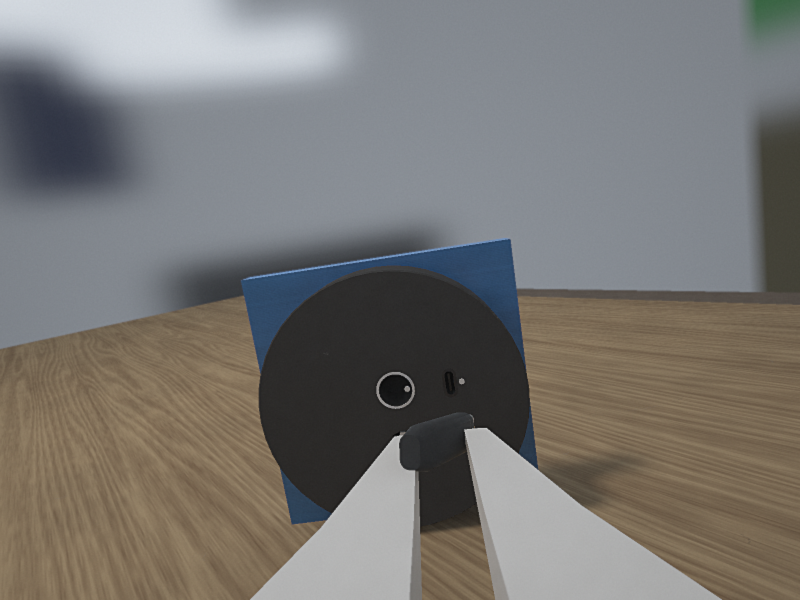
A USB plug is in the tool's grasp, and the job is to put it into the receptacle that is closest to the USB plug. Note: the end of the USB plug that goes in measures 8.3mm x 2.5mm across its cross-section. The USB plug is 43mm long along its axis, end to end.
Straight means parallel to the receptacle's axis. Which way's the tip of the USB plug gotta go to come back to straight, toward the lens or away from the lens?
Toward

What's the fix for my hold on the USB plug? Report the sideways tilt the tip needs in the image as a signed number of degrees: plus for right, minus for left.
-21°

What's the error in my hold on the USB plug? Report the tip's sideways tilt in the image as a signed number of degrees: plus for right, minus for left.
21°

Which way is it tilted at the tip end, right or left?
right

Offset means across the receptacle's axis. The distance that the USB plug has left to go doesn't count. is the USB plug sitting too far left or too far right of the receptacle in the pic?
too far right

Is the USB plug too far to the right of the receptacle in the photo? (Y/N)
Y

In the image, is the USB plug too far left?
No

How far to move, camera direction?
5 mm toward the camera.

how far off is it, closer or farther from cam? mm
farther, 5 mm
